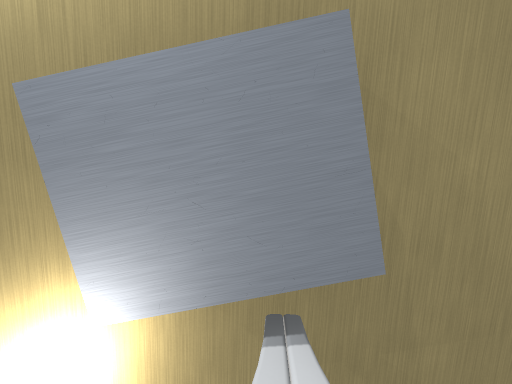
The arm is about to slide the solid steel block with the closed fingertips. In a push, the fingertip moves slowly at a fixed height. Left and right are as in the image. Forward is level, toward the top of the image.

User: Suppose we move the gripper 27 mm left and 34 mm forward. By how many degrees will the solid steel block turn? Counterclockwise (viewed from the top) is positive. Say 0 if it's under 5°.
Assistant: -14
